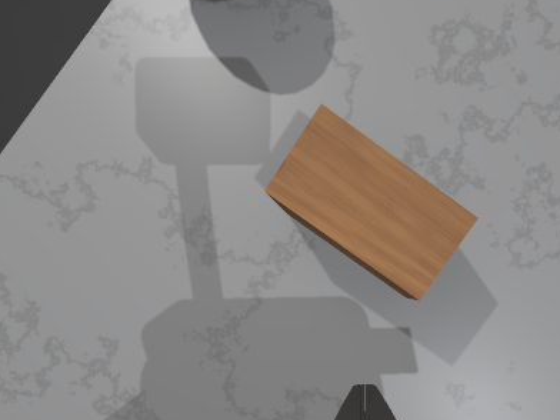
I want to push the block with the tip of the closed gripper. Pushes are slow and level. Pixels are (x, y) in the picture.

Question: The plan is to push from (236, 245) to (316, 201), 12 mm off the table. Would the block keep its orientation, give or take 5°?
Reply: No.
